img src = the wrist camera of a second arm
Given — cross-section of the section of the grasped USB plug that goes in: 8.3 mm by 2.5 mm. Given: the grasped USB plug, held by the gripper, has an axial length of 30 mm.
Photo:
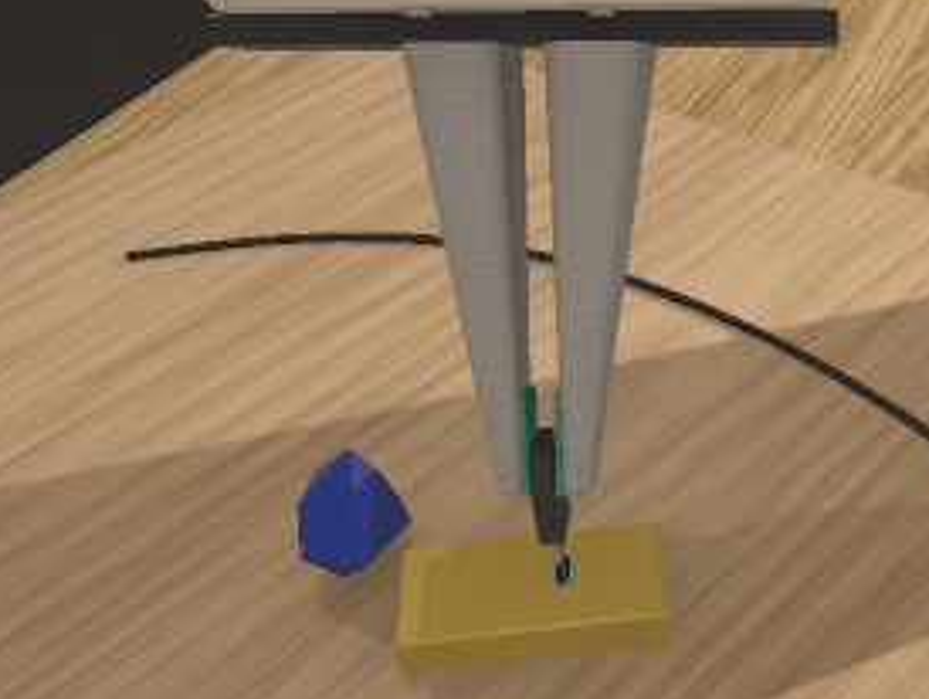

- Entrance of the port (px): [563, 570]
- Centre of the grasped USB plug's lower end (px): [558, 553]
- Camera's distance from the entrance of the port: 34.0 cm
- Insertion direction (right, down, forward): [0.02, 0.80, 0.61]
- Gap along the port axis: 4 mm
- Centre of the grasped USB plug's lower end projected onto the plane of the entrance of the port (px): [560, 565]
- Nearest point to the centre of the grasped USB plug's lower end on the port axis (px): [561, 558]
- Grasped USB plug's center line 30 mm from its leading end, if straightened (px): [542, 445]

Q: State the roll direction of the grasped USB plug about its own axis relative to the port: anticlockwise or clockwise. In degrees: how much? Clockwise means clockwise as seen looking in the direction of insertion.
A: Can't tell exactly from this view: probably between 24° clockwise and 6° anticlockwise. I'd look again from closer, or from another side.

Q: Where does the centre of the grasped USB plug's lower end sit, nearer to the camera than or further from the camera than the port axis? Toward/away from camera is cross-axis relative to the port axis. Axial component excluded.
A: Further

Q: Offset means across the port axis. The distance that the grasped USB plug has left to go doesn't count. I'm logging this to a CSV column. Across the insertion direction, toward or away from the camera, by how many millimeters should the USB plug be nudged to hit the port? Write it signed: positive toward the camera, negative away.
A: 2
